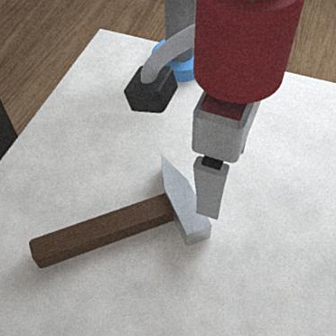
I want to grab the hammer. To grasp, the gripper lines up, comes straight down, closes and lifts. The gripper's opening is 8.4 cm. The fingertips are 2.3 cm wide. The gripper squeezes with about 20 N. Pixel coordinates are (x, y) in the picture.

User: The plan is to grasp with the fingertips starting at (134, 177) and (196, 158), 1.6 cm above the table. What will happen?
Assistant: It swings in the fingers, since they grip too far from its center of mass.
